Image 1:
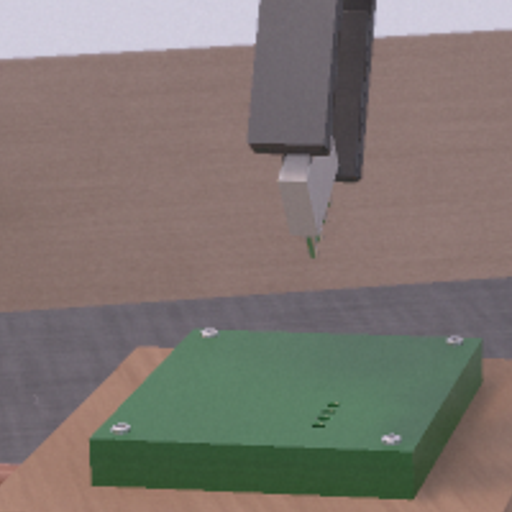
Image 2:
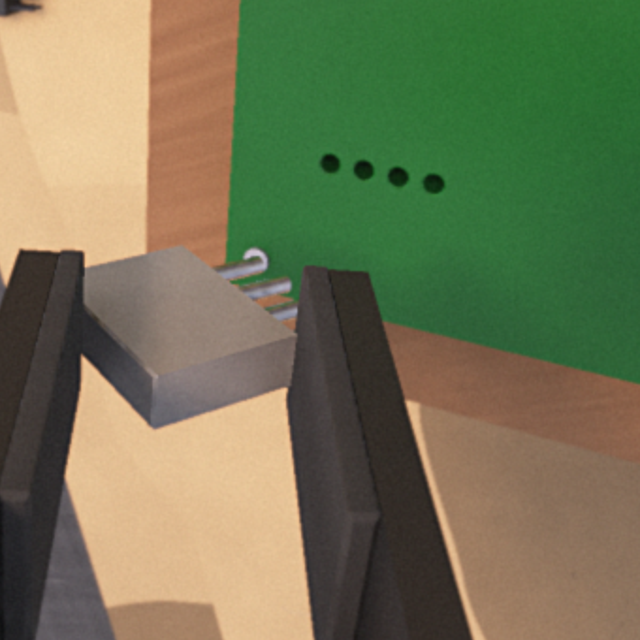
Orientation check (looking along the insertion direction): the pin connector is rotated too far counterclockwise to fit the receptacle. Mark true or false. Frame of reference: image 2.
False
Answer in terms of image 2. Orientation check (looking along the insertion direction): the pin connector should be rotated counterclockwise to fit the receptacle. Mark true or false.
True
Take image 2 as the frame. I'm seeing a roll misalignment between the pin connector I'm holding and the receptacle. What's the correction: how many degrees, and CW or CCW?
2° CCW
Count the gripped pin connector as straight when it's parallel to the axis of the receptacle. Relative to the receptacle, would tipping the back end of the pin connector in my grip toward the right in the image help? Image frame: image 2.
Yes
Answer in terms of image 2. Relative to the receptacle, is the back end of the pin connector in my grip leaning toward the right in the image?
No
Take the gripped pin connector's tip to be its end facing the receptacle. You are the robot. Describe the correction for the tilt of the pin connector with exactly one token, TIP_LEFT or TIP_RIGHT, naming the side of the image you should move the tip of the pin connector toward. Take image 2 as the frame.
TIP_LEFT
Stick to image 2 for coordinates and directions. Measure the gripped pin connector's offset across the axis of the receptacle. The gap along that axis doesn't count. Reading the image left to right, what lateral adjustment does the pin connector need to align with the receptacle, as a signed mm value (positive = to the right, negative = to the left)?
-2.3 mm
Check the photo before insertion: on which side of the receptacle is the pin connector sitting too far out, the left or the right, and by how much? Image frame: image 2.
The right, 2.3 mm
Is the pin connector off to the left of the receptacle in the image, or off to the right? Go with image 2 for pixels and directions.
It's off to the right.
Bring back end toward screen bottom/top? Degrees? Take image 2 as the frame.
Toward screen bottom, 2°
